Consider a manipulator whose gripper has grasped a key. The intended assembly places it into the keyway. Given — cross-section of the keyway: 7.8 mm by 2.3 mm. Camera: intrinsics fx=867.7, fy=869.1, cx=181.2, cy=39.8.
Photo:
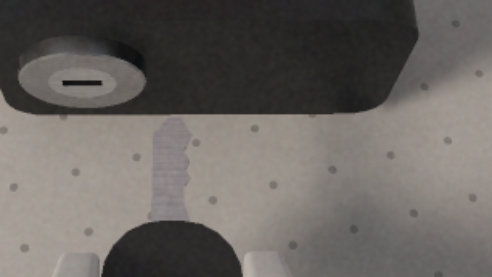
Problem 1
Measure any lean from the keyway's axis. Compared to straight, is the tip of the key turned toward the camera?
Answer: Yes
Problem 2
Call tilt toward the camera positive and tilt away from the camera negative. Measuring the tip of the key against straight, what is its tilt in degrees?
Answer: +3°
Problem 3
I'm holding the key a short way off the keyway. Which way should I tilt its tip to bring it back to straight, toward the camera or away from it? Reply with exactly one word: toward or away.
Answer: away
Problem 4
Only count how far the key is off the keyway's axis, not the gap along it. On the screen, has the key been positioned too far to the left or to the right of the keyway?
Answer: It has been positioned too far to the right.
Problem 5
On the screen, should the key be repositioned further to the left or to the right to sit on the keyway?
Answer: It should be repositioned further to the left.
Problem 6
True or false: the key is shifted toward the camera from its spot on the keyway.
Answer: True
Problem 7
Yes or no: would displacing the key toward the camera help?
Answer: No
